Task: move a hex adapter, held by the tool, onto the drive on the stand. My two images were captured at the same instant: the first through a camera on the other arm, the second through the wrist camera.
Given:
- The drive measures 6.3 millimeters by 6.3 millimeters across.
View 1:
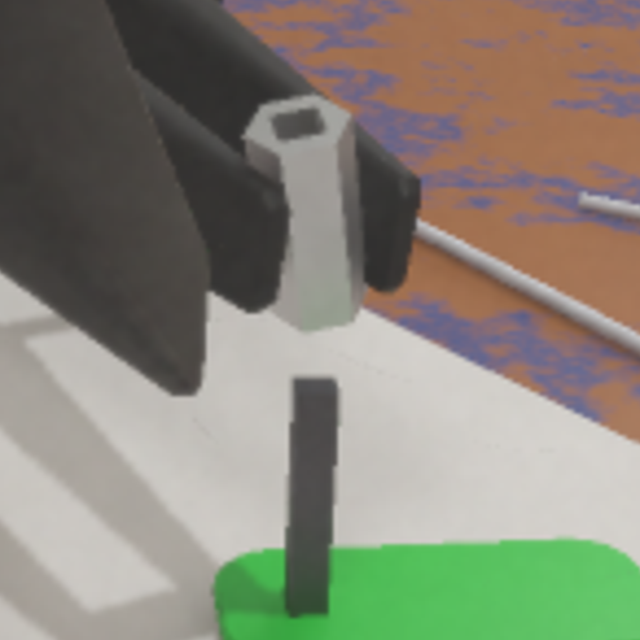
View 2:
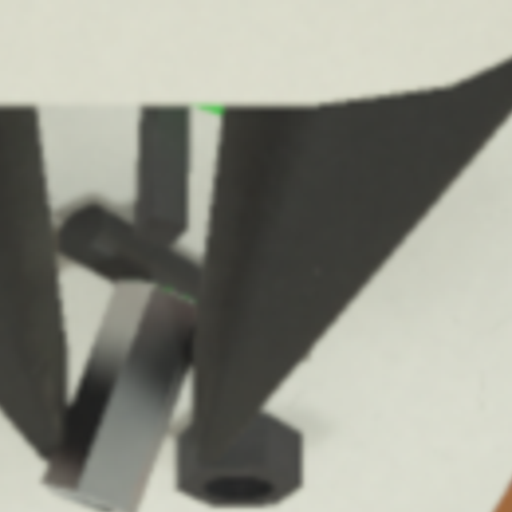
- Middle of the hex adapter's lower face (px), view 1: [319, 302]
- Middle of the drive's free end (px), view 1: [316, 385]
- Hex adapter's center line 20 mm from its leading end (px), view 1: [305, 190]
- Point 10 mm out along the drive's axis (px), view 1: [319, 321]
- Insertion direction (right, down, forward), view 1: [-0.09, 0.92, 0.38]
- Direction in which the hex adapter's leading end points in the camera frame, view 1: [0.02, 0.74, 0.68]
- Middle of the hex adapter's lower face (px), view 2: [162, 301]
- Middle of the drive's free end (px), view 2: [160, 232]
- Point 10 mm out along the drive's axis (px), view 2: [158, 291]
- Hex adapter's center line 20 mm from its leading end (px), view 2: [114, 429]
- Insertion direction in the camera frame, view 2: [0.04, -0.92, 0.39]
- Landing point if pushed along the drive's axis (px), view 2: [165, 227]
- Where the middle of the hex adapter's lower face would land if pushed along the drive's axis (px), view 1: [314, 380]
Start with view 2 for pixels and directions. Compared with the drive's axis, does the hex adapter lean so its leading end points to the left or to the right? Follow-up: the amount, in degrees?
Right, 17°
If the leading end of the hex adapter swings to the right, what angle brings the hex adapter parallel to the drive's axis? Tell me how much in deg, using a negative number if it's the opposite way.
-17
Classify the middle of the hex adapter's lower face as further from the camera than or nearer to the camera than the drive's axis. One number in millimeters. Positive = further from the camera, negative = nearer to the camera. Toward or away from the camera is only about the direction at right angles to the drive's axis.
-1
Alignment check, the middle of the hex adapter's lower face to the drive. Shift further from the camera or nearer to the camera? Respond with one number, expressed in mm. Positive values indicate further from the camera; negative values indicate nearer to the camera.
1
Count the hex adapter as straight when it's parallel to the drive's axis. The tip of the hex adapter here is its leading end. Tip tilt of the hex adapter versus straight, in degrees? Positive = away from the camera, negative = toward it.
-12°
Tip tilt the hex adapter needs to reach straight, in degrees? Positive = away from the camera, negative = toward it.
+12°
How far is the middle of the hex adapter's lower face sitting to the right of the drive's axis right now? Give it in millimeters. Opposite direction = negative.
1
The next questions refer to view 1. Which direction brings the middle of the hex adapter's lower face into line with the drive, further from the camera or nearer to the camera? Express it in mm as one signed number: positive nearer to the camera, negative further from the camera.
1
